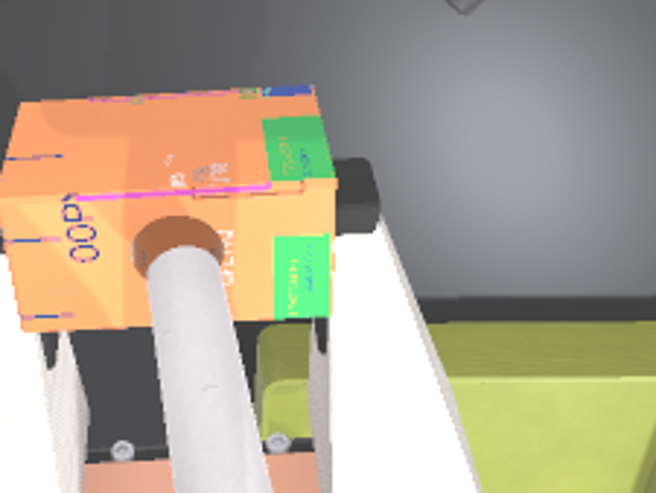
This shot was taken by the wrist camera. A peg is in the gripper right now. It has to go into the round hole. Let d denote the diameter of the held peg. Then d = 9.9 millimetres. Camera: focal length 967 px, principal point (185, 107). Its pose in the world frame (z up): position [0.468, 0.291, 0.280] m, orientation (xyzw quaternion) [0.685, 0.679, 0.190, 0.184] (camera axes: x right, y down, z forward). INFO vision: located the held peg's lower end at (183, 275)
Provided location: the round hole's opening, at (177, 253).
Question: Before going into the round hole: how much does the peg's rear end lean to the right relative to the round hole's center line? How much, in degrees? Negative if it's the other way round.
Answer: +6
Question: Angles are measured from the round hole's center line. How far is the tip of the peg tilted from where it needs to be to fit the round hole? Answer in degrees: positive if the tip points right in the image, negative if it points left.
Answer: -6°
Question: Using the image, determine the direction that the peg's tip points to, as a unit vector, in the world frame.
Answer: [0.00, -0.11, -0.99]
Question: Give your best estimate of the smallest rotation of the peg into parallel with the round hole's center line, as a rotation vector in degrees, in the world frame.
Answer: [6, 0, 0]
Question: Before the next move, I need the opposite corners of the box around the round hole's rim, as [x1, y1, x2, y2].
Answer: [130, 215, 224, 289]
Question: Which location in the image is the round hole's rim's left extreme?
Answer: (130, 253)
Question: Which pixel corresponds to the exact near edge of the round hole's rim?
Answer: (177, 215)
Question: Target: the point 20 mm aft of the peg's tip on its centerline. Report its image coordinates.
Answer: (204, 388)
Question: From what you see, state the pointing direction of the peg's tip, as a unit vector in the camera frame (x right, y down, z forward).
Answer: [-0.12, -0.50, 0.86]
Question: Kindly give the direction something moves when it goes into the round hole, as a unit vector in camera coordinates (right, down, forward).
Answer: [-0.01, -0.51, 0.86]
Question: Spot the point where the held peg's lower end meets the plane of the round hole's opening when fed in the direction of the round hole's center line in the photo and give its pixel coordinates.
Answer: (183, 253)
